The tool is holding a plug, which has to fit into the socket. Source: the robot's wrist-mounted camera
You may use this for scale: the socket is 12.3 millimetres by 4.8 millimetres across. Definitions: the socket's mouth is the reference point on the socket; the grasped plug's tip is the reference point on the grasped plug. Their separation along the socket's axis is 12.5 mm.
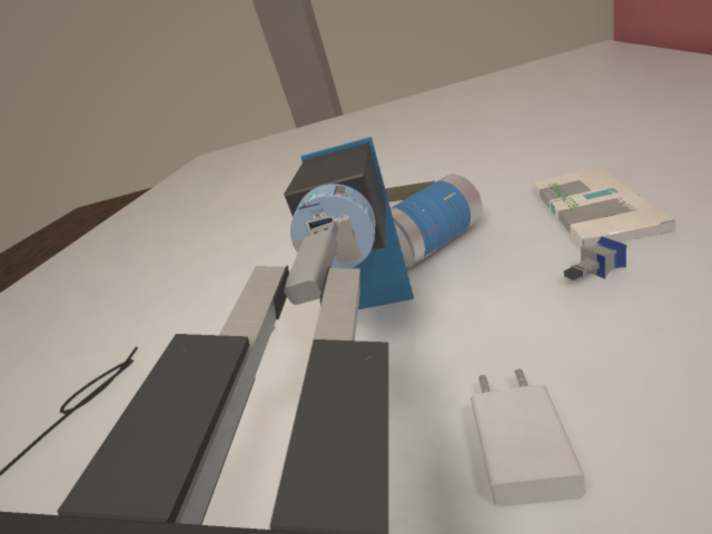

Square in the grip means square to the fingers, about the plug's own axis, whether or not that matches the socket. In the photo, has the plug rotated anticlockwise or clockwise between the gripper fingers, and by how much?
It has rotated 24° anticlockwise between the fingers.
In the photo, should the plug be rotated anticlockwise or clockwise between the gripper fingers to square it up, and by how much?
It should be rotated 24° clockwise between the fingers.
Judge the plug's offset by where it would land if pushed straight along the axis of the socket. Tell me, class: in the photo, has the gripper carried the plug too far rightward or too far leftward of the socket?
It has carried it too far rightward.
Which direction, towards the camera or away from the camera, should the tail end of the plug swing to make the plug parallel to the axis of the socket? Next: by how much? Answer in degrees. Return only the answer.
5° towards
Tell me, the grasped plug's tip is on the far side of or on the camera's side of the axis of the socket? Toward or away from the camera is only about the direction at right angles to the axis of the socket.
camera's side
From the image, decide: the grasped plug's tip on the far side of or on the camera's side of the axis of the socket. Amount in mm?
4.8 mm to the camera's side
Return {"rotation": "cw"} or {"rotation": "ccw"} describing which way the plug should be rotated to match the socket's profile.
{"rotation": "cw"}
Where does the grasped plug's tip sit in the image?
[325, 228]
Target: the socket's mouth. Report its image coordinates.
[321, 224]
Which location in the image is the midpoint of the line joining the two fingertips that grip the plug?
[308, 277]
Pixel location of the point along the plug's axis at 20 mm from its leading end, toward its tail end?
[317, 251]
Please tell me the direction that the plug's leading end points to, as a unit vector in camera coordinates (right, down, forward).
[0.11, -0.57, 0.81]
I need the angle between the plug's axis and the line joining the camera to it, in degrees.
32
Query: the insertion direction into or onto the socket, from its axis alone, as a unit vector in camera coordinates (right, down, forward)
[0.07, -0.51, 0.86]
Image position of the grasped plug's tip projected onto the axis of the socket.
[317, 235]
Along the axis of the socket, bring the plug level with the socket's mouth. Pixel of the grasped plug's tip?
[328, 217]
